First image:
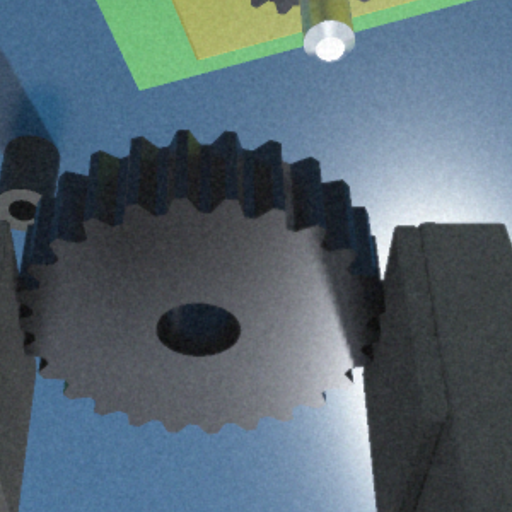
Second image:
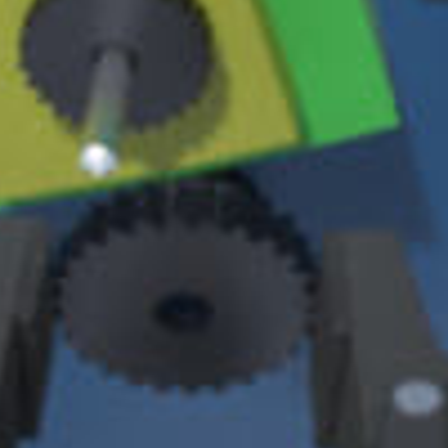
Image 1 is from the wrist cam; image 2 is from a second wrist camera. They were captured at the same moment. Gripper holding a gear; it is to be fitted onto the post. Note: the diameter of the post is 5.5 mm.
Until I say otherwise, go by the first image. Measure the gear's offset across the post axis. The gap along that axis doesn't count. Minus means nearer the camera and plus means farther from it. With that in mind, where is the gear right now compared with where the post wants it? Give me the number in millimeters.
+3 mm
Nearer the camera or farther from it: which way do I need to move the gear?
Nearer the camera.
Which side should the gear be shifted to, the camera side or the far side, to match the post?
The camera side, 3 mm.
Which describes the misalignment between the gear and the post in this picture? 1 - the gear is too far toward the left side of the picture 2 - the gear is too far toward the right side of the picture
1
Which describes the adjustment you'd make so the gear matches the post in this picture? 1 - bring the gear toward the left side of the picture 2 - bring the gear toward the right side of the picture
2
